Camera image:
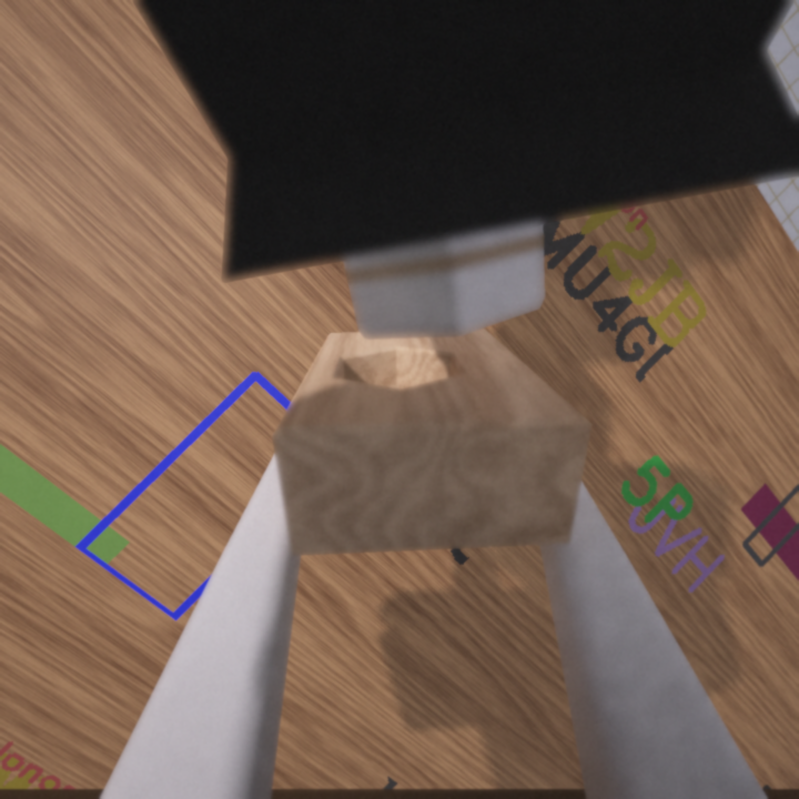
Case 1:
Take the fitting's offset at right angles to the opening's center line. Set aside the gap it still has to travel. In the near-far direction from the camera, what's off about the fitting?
It's too near the camera.
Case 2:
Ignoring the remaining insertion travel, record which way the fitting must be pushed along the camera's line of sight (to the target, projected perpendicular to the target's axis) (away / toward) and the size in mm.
Away, 19.8 mm
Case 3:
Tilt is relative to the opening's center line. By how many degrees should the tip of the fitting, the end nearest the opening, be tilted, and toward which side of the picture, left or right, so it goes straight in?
8.5° to the left
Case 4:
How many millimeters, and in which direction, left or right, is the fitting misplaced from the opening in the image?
5.2 mm, right
